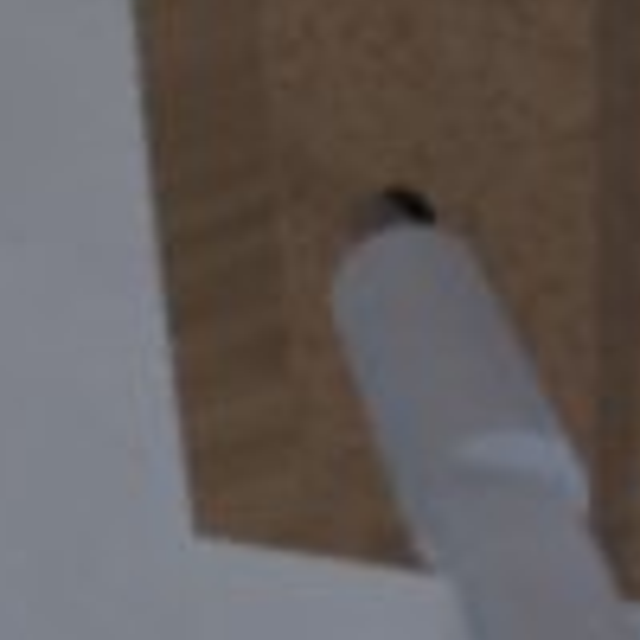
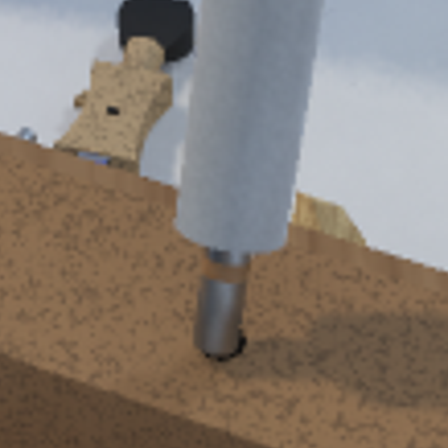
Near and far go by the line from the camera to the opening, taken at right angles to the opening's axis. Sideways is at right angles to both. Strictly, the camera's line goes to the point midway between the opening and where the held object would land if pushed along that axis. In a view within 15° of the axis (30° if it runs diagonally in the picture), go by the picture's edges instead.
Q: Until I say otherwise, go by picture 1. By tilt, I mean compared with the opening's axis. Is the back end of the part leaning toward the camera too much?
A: Yes
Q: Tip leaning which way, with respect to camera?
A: Away from the camera.
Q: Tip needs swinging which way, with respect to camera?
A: Toward the camera.
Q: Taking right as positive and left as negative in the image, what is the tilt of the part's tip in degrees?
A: -23°
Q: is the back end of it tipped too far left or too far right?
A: right
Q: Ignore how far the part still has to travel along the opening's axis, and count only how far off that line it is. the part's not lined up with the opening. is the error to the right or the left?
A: to the left
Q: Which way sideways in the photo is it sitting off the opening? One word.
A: left
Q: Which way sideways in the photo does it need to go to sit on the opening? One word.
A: right
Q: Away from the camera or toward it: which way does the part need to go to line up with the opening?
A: toward
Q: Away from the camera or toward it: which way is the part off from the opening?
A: away
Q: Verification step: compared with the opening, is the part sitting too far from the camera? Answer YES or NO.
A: YES
